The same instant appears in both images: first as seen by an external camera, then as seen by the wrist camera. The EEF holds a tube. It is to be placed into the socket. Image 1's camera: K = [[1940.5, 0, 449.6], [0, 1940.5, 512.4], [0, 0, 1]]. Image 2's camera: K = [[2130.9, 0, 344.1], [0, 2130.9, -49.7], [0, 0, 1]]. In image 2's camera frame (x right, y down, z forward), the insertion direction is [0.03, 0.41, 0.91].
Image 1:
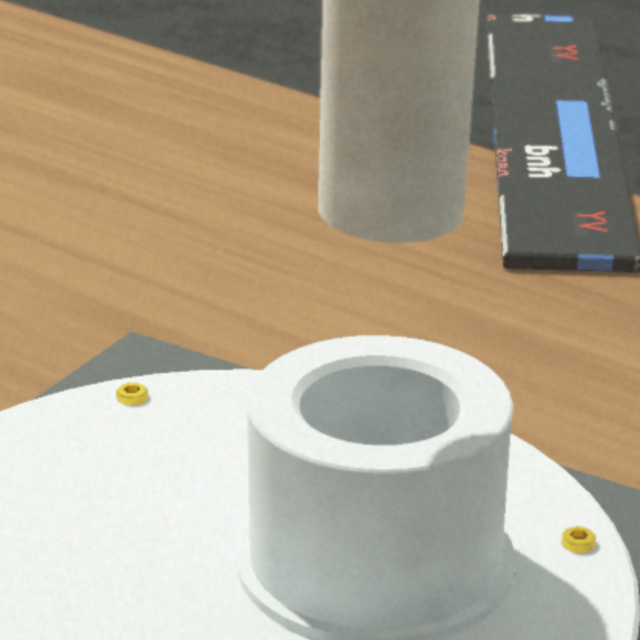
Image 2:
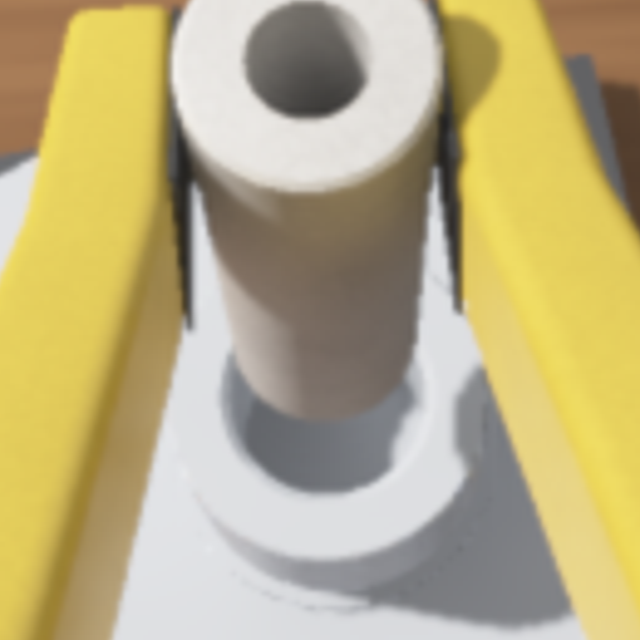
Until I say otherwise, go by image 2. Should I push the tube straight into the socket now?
Yes. It's lined up and straight, so slide it straight in.
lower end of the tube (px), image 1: (391, 210)
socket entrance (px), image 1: (380, 398)
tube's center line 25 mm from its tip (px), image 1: (399, 35)
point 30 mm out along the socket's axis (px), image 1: (384, 211)
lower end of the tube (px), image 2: (324, 327)
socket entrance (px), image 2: (327, 393)
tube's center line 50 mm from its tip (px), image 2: (315, 180)
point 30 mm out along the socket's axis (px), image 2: (317, 332)
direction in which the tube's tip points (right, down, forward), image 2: [0.01, 0.41, 0.91]
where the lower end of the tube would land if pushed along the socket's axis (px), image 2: (334, 389)
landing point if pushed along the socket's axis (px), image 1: (386, 399)
